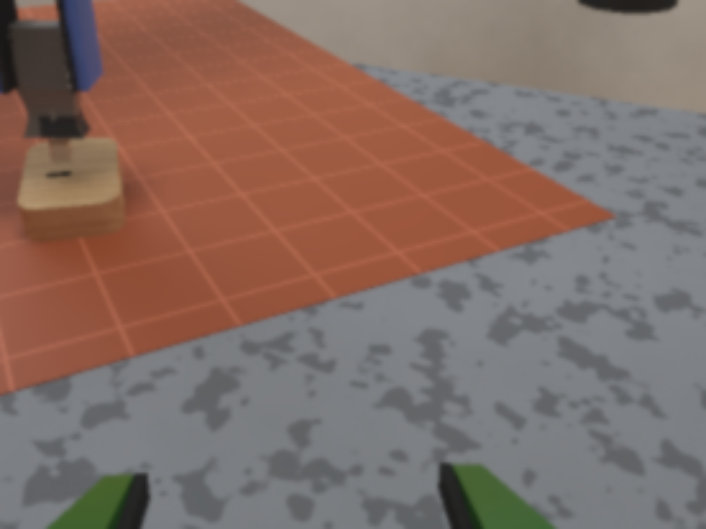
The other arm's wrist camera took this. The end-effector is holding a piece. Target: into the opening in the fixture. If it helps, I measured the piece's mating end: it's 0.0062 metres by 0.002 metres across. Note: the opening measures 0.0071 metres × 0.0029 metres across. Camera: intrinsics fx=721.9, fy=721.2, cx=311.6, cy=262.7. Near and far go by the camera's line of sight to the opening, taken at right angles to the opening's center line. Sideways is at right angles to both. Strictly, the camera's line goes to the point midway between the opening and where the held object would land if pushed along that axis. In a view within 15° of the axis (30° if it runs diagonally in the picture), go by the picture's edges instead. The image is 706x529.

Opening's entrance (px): (58, 174)
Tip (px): (61, 160)
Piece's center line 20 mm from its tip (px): (52, 95)
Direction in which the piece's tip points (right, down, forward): [-0.02, 0.88, 0.47]
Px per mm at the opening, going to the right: 3.5
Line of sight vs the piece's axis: 71°
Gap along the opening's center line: 3.1 mm
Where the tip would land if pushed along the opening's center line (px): (63, 170)
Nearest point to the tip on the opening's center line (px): (57, 165)
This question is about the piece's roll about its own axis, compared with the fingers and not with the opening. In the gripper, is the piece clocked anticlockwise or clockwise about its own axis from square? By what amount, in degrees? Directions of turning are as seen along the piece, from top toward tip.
Hard to tell from this view: somewhere between 19° clockwise and 36° anticlockwise. I'd look again from closer, or from another side.
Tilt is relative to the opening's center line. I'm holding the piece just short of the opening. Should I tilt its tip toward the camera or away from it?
Away from the camera.
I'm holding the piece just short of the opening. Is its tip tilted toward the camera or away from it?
Toward the camera.
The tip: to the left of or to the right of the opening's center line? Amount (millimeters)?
Right, 1.6 mm
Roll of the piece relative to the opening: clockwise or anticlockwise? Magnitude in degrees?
Hard to tell from this view: somewhere between 20° clockwise and 35° anticlockwise. A closer look or another angle would help.
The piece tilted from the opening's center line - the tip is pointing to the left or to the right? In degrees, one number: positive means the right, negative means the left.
-2
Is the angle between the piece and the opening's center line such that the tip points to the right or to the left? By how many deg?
Left, 2°
